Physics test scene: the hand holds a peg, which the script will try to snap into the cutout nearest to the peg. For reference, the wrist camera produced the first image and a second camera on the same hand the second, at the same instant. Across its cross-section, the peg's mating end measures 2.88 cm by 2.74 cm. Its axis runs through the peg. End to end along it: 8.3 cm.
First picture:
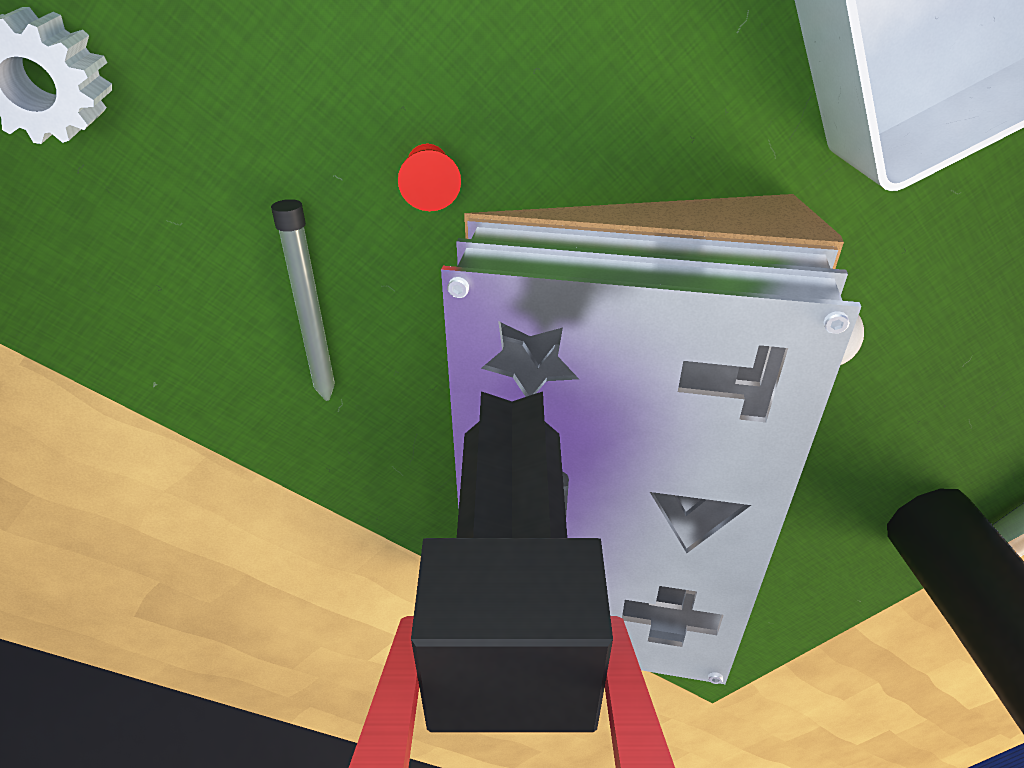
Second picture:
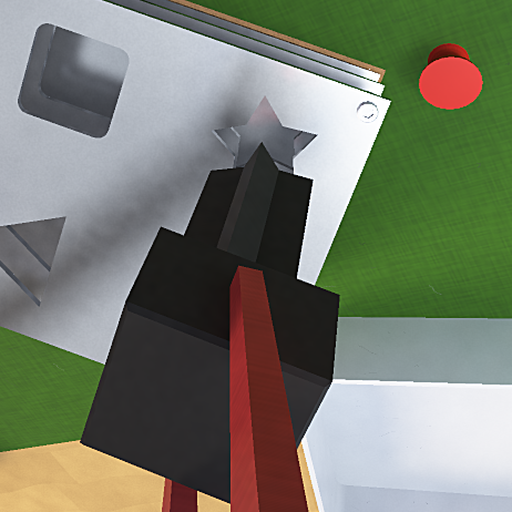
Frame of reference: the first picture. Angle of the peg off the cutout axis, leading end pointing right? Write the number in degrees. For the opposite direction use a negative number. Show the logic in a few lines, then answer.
Leading end at x=512, y=421
50 mm back along its center line: x=512, y=560
If it were straight, that would be at x=474, y=554
The difference has a component of 37.7 px right
At about 4.11 px/mm, that's 37.7 / 4.11 = 9.2 mm
Its rear end leans asin(9.2 / 50) = 11° that way, so its leading end points left
=> -11
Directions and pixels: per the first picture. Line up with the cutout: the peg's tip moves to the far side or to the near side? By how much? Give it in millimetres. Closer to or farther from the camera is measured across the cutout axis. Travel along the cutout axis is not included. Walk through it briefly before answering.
The first picture: leading end at x=512, y=421, cutout at x=529, y=360
The second picture: leading end at x=261, y=188, cutout at x=263, y=149
Let g be the gap along the axis, d the offset away from the first picture's camera, and s the offset to the right in the first picture
s ≈ -0.3 mm
In the first picture it looks 18.8 mm out along the axis: 0.6 g + 0.8 d = 18.8
In the second picture it looks 1.2 mm across the axis (right is positive): -0.93 d - 0.37 s = 1.2
Solving: g = 32.9 mm, d = -1.2 mm
=> Far side, 1.2 mm
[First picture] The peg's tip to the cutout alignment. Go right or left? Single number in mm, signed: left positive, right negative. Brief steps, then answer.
Leading end at x=512, y=421, cutout at x=529, y=360
Gap along the axis ≈ 32.9 mm
Pushed straight in, it lands at x=529, y=357
Its miss has a component of 0.8 px left
Scale that way ≈ 2.97 px/mm
Offset = 0.8 / 2.97 = 0.3 mm
=> -0.3
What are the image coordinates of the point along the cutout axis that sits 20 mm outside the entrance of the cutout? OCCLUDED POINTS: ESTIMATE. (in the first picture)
x=519, y=397
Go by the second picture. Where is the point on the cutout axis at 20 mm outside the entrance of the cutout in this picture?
x=260, y=170
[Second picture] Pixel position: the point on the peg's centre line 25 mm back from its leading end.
x=247, y=239
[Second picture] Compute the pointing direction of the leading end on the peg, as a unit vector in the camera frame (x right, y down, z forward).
[0.20, -0.40, 0.89]
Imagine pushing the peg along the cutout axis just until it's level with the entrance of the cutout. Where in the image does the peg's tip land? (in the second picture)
x=267, y=150
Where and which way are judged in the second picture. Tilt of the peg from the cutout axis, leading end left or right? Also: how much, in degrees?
Right, 4°
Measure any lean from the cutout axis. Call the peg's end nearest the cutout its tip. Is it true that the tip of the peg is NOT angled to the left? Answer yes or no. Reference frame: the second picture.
yes
